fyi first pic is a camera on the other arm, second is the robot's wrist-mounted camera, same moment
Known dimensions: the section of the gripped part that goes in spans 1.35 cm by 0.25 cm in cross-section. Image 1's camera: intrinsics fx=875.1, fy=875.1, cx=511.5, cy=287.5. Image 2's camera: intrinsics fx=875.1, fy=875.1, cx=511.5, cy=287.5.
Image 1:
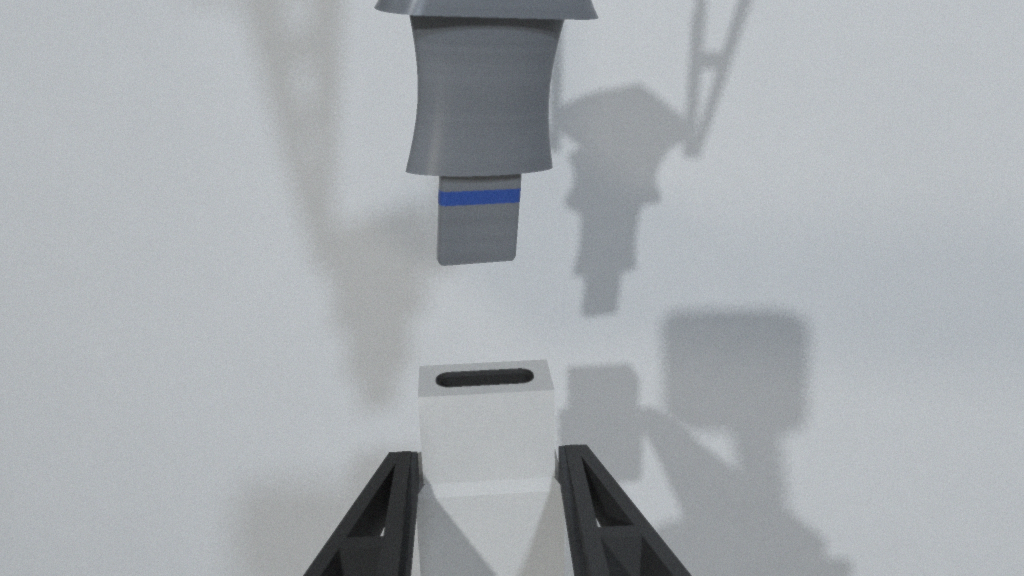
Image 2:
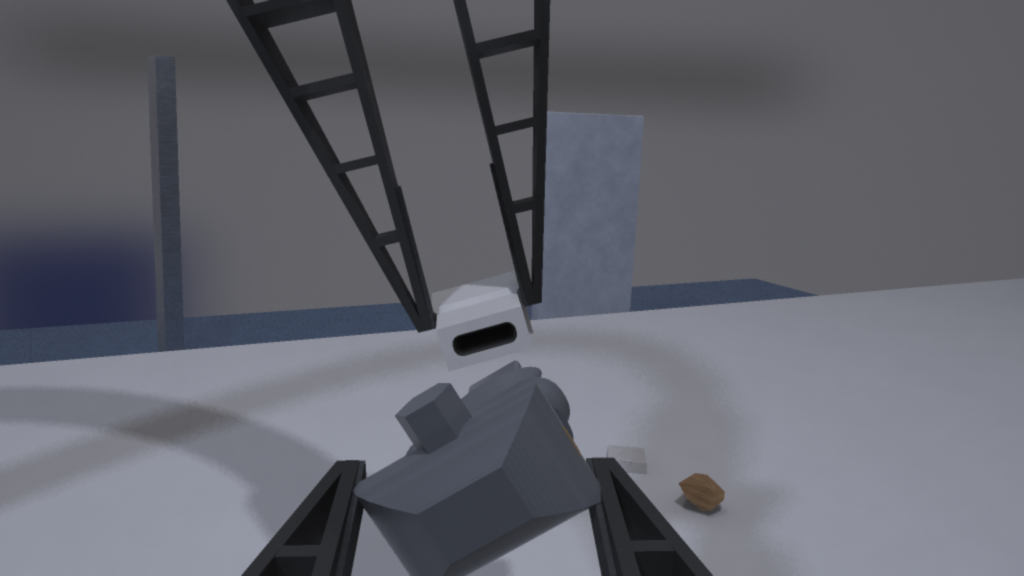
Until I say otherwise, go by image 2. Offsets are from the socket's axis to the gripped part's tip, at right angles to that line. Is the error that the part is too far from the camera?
Yes

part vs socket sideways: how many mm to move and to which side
1 mm, left

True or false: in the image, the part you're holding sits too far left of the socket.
False

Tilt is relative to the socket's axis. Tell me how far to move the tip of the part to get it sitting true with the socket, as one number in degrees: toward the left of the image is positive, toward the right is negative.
5°

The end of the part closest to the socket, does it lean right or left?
It leans right.

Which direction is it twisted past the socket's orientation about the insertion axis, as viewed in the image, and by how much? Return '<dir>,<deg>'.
counterclockwise,16

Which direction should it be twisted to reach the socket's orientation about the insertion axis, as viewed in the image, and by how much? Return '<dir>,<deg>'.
clockwise,16

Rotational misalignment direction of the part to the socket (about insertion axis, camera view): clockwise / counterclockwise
counterclockwise

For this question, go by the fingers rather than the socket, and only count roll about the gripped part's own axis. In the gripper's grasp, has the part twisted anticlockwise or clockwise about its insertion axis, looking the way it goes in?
Anticlockwise
